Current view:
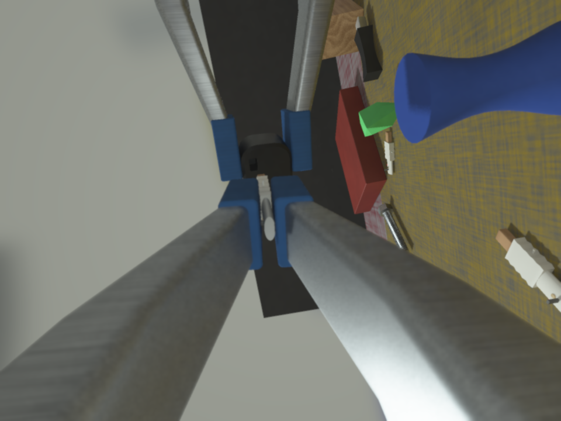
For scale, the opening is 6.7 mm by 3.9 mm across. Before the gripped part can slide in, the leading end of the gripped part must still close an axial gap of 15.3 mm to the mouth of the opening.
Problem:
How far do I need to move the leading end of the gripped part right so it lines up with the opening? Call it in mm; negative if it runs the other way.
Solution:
-1.2
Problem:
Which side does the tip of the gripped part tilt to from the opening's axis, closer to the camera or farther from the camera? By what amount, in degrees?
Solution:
2° farther
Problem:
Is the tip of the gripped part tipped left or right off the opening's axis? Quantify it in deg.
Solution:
4° right
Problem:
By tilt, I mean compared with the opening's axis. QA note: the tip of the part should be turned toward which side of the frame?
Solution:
Left
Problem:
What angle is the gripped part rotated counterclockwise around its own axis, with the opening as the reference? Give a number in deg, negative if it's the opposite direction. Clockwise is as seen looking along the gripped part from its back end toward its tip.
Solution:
-1
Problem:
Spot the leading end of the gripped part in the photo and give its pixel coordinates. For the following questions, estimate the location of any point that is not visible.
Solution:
[261, 180]
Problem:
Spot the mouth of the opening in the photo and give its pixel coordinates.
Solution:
[253, 164]
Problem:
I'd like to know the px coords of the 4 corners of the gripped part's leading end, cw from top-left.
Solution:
[257, 174], [264, 173], [265, 186], [258, 186]
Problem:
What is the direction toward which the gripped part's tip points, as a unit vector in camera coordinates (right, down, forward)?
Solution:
[-0.14, -0.51, 0.85]
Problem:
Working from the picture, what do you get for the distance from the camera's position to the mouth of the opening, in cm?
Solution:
14.3 cm
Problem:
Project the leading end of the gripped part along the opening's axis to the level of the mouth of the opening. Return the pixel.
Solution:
[256, 166]
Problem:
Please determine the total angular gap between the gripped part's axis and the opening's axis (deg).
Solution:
5
